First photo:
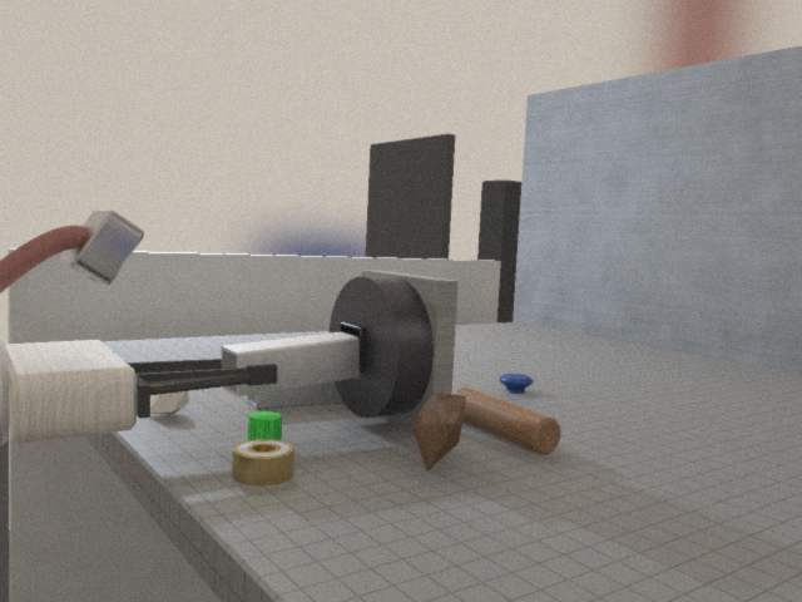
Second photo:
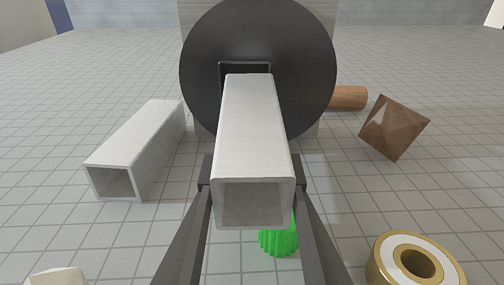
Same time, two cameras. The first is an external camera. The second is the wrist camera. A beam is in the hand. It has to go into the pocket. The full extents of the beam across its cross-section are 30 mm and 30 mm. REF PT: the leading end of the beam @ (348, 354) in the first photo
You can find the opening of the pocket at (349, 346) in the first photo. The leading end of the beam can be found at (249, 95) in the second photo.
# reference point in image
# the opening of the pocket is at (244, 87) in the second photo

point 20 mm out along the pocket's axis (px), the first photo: (325, 348)
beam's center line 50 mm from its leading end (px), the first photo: (287, 362)
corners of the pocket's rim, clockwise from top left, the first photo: (340, 324), (360, 329), (358, 370), (338, 363)
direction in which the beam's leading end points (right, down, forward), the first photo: [0.83, -0.08, 0.55]
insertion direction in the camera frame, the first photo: [0.84, -0.01, 0.54]
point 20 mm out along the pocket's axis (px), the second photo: (243, 99)
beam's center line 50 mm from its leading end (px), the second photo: (250, 139)
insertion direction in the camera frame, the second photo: [0.00, -0.54, 0.84]
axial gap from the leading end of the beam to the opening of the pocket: 2 mm
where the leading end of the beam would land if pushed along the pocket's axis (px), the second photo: (249, 94)
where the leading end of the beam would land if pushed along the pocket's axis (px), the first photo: (350, 354)
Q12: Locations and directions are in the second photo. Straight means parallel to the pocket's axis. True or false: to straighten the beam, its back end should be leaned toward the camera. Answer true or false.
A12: true
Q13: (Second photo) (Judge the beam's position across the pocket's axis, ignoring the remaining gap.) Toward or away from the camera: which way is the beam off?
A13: Away from the camera
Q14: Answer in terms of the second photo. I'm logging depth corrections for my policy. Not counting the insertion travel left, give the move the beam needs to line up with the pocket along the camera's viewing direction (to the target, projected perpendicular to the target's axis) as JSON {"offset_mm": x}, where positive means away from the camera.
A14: {"offset_mm": -5}
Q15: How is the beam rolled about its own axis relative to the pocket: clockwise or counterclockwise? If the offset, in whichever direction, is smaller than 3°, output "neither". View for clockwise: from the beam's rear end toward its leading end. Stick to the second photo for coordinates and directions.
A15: neither
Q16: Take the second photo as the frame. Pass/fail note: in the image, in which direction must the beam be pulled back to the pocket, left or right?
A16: Left
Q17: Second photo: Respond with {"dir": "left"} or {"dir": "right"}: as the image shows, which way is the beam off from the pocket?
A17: {"dir": "right"}
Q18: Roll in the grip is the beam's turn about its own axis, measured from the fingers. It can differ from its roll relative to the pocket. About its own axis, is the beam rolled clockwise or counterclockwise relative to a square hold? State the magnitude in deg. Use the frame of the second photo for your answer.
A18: 0.0°
